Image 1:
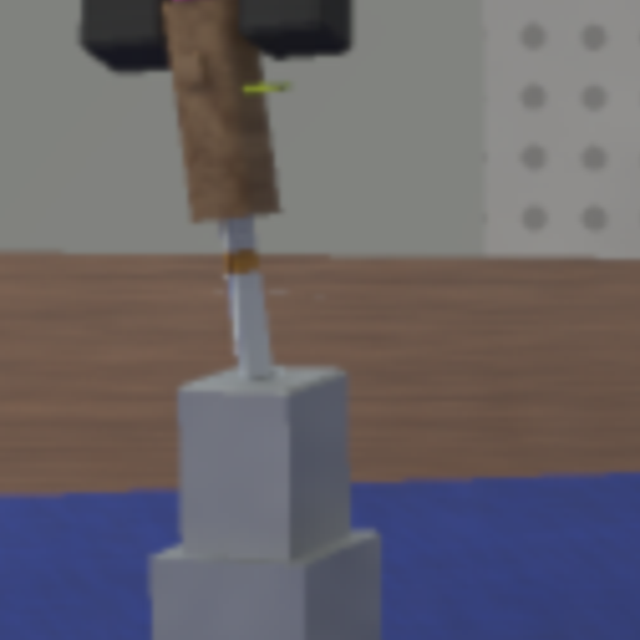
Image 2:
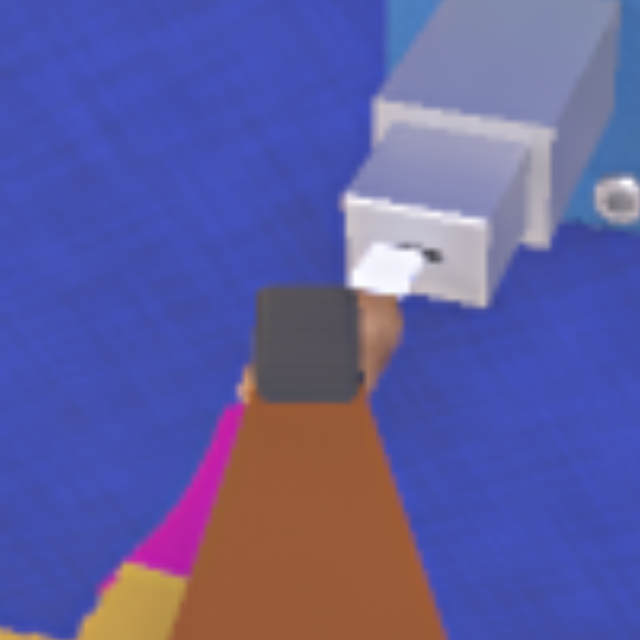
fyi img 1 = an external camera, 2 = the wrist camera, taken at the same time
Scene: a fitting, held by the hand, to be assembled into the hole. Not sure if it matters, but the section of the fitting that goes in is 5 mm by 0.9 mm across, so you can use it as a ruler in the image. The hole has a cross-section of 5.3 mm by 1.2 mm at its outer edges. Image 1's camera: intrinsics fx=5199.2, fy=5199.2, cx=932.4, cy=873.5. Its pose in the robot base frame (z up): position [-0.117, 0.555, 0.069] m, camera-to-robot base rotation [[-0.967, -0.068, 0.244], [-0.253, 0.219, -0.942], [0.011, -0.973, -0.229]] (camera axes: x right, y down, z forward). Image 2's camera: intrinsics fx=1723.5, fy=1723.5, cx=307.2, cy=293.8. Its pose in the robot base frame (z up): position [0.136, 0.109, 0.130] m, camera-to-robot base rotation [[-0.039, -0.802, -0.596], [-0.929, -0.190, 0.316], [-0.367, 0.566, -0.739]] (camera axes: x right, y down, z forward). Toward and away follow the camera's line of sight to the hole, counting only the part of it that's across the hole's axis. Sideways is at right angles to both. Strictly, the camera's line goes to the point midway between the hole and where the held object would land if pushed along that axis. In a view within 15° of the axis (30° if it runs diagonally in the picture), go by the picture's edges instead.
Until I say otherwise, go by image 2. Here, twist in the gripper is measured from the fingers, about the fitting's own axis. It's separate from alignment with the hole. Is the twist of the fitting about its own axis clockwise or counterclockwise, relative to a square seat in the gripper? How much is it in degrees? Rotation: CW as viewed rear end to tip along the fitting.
Hard to tell from this view: probably between 13° clockwise and 16° counterclockwise. A closer look or another angle would help.
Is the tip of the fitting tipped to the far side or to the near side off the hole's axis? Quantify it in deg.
8° to the far side
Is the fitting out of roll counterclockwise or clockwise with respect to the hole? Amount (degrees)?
Unclear from this view: probably between 26° clockwise and 2° counterclockwise. A closer look or another angle would help.
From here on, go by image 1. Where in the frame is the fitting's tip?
(256, 376)
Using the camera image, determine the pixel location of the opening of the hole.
(264, 377)
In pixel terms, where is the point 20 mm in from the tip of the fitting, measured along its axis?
(225, 135)
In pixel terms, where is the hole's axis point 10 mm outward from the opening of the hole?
(261, 257)
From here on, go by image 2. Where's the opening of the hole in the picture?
(413, 254)
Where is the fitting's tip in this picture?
(399, 251)
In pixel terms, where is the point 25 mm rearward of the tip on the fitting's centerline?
(311, 390)
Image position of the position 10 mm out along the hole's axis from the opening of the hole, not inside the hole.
(376, 317)
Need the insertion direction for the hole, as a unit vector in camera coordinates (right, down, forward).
[0.37, -0.57, 0.74]
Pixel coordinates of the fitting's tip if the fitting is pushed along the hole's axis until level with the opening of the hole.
(400, 250)
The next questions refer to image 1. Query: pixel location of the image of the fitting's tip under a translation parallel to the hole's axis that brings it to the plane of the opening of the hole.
(256, 379)
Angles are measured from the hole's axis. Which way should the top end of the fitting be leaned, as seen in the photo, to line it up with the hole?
Right
